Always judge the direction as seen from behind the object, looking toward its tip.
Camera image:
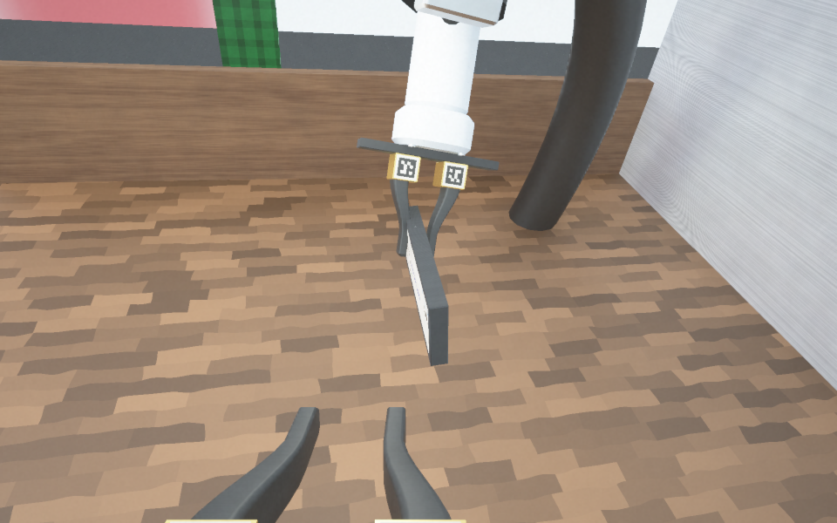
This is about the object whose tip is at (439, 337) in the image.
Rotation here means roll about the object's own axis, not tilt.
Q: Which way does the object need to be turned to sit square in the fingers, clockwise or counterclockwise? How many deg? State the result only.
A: 17° counterclockwise
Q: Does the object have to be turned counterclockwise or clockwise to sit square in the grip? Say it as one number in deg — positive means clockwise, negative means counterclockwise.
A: -17
